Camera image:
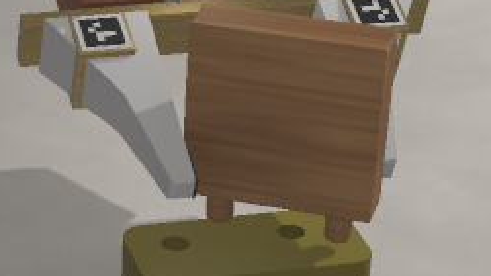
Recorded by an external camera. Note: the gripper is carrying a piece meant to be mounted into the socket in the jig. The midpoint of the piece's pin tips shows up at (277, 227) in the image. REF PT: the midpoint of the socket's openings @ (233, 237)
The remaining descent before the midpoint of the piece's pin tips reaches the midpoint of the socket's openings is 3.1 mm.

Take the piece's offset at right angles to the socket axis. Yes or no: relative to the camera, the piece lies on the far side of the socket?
Yes

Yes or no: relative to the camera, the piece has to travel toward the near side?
Yes

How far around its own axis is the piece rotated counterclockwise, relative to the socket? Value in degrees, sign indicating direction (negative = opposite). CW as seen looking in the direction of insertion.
-31.3

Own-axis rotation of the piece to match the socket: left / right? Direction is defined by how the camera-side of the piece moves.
right

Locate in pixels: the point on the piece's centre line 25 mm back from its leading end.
(283, 150)

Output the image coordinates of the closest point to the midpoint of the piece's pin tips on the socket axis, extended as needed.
(234, 228)

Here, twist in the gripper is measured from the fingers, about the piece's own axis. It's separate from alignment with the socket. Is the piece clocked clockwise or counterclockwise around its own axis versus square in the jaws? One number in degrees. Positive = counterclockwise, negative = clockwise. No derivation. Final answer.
-31.3

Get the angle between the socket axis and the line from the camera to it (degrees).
60.8

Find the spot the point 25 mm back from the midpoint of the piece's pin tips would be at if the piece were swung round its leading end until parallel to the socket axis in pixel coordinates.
(283, 150)

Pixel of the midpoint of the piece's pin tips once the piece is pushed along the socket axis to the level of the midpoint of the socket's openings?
(277, 236)

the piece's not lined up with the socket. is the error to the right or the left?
to the right

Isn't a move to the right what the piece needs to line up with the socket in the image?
No

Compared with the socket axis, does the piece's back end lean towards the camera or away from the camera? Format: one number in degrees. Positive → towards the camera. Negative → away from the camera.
0.0
